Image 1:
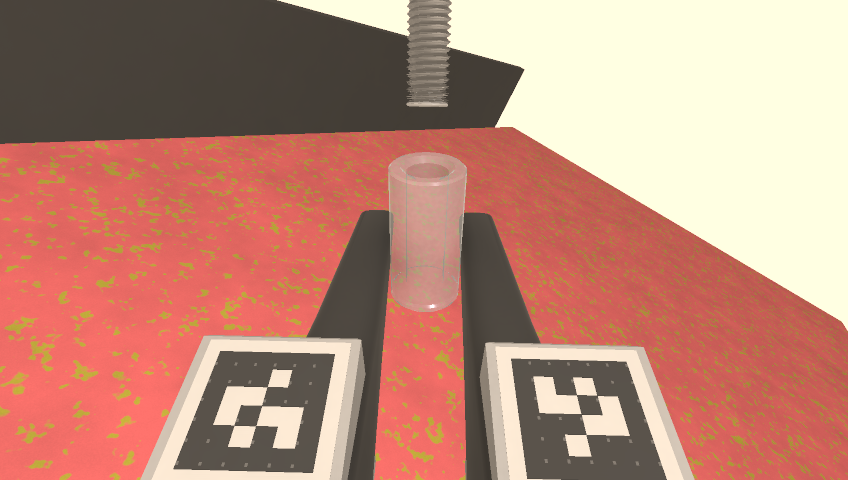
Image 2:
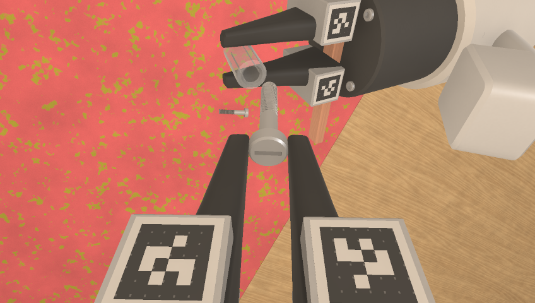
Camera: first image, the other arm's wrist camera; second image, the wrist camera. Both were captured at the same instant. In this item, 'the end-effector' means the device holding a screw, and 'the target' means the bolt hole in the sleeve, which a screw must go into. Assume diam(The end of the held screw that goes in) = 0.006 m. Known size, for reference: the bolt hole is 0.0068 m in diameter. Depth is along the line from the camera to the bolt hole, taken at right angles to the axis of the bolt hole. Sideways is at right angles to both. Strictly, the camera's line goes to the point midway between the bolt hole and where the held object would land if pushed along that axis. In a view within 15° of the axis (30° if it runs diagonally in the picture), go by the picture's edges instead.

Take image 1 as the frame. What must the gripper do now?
Tilt the screw's back end 19 degrees towards the camera, pivoting on its leading end. Shift the screw 3.7 mm away from the camera. Then push it straight in.
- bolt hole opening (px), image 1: [427, 166]
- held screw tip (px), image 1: [427, 106]
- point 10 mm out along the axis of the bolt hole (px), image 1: [429, 103]
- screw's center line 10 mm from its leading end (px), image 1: [429, 28]
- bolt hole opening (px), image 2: [251, 75]
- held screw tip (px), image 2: [269, 88]
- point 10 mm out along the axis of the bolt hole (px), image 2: [259, 88]
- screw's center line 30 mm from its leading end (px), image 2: [268, 139]
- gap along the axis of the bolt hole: 10.6 mm
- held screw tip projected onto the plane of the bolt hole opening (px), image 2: [260, 75]
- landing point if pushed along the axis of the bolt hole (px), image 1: [425, 176]
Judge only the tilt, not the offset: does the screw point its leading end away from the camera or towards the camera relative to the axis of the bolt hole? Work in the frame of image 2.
away
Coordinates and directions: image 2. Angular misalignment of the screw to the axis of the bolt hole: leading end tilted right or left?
right
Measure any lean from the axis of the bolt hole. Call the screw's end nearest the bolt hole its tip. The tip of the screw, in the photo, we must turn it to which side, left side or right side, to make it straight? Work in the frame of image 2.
left
